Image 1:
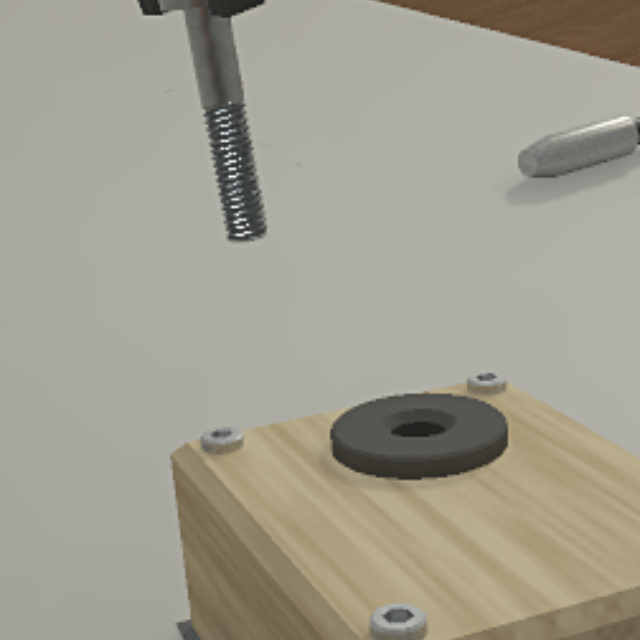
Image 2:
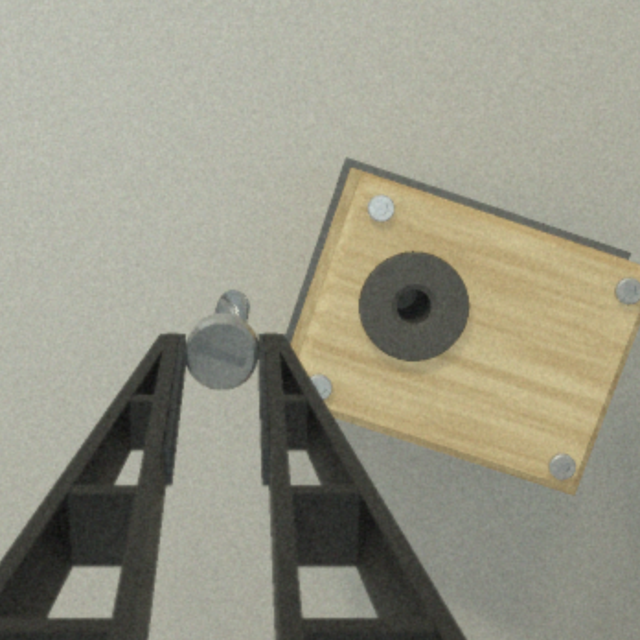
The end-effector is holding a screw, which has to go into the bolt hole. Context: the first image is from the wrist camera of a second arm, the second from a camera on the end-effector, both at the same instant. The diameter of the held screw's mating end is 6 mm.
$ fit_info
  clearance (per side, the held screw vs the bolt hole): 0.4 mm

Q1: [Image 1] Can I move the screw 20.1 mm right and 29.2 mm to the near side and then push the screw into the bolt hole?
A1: No. Swing the screw's tail end 5 deg right, pivoting on its tip. Then make that move, and slide it straight in.
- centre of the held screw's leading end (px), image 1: [248, 237]
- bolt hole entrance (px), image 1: [418, 422]
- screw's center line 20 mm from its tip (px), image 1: [220, 88]
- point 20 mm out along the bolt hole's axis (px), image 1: [410, 262]
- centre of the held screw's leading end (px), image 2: [233, 305]
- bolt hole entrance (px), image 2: [415, 307]
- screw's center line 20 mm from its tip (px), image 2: [226, 332]
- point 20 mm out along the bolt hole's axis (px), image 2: [430, 324]
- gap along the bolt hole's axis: 17.5 mm
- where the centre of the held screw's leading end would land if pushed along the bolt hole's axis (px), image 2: [234, 292]
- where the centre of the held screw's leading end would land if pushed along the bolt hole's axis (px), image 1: [259, 358]
